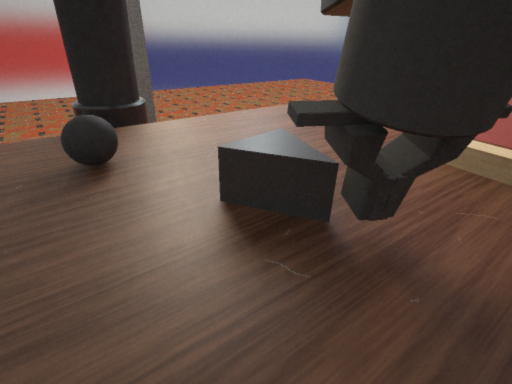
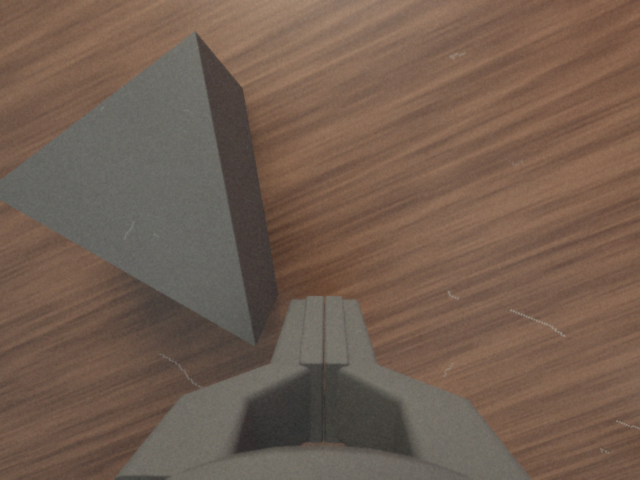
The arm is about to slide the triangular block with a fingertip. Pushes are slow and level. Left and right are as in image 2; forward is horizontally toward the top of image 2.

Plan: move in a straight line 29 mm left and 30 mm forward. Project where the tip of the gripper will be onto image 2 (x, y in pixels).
(232, 239)

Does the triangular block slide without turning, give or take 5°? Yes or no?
No
